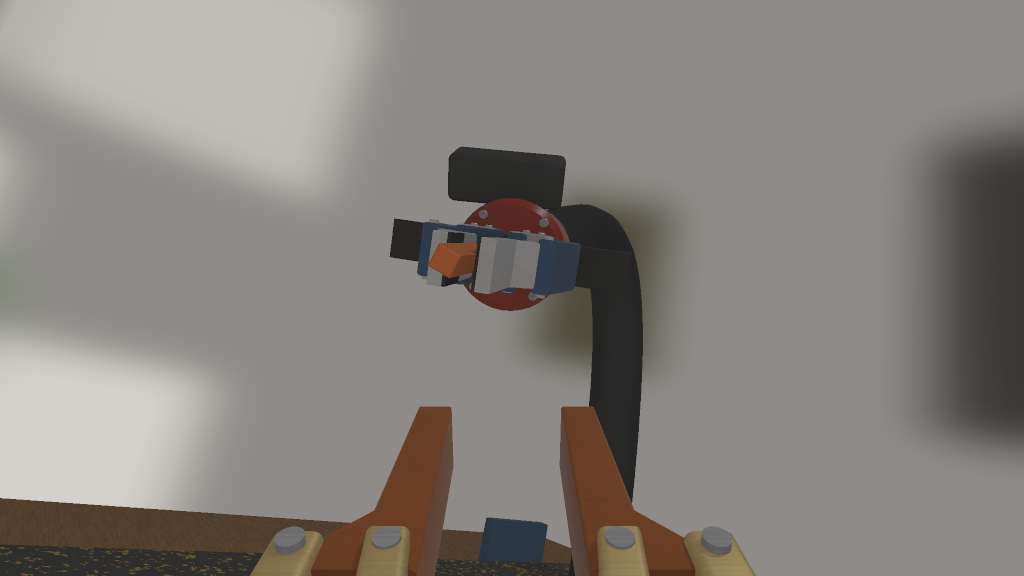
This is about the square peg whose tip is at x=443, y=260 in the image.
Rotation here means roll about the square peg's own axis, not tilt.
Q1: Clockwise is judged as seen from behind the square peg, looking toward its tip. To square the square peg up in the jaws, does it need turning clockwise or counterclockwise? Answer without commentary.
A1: Clockwise
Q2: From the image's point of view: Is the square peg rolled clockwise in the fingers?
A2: Yes
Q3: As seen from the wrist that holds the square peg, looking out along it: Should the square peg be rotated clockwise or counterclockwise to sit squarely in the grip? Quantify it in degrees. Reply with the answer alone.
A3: Clockwise, 21.3 deg
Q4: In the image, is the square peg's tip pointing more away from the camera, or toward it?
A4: Toward
